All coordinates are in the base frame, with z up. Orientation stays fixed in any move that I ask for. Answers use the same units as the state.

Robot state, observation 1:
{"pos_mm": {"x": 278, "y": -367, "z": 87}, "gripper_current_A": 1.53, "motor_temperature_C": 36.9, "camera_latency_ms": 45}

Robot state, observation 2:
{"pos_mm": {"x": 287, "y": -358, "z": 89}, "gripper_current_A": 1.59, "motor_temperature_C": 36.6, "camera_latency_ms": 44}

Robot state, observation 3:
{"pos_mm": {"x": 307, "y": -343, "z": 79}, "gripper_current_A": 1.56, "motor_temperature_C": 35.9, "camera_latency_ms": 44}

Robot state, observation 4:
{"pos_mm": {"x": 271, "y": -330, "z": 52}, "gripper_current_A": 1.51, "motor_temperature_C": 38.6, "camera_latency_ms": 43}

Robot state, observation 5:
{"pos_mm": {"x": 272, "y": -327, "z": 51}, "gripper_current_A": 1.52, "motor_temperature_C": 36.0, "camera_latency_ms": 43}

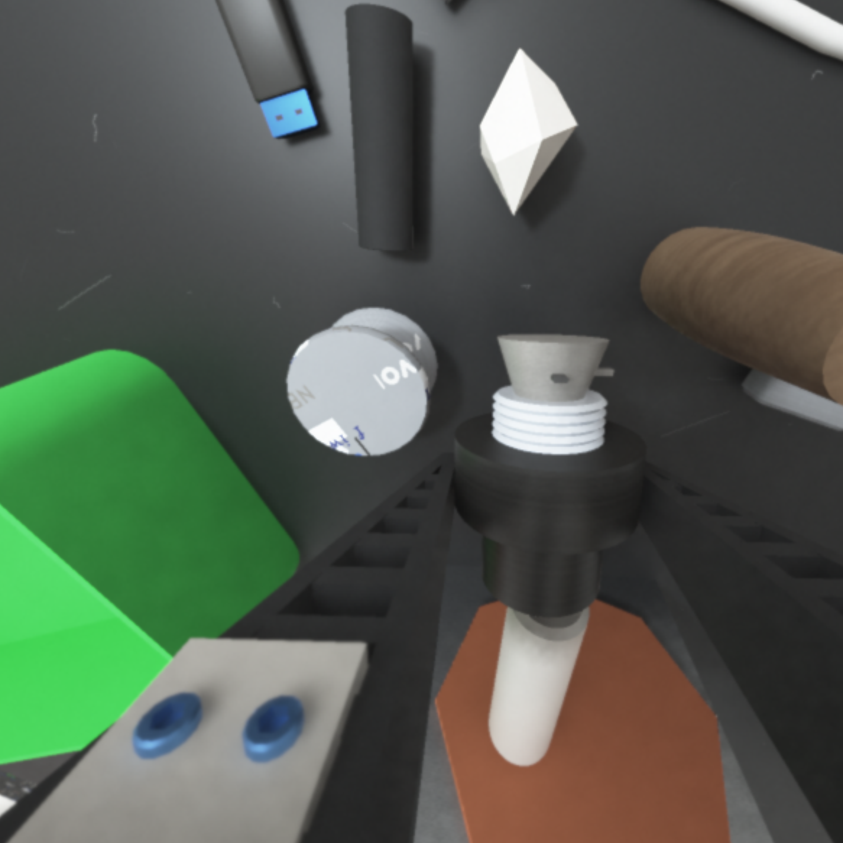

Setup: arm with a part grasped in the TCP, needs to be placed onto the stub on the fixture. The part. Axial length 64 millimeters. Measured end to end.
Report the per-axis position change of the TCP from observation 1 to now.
{"x": -6, "y": 40, "z": -36}
